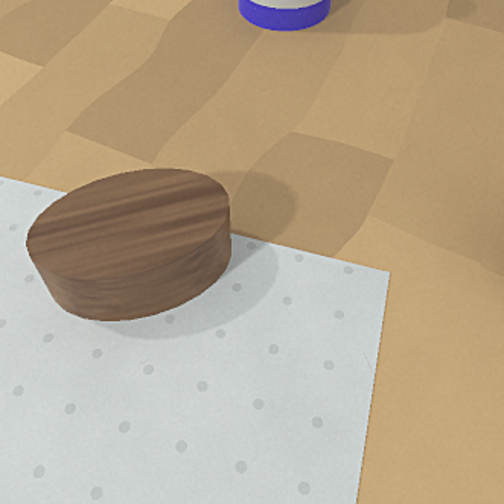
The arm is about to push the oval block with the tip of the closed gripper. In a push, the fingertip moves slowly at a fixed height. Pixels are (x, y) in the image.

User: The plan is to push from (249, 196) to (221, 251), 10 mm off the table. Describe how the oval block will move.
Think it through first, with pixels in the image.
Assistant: In the image, it goes mostly down.
The center of mass is at (137, 243). Projected to the push's height, it's at (139, 251).
The push's line passes right of the center of mass.
Pushing down, right of the center of mass, turns it clockwise.
Answer: It slides, and turns clockwise by about 30° (seen from above).
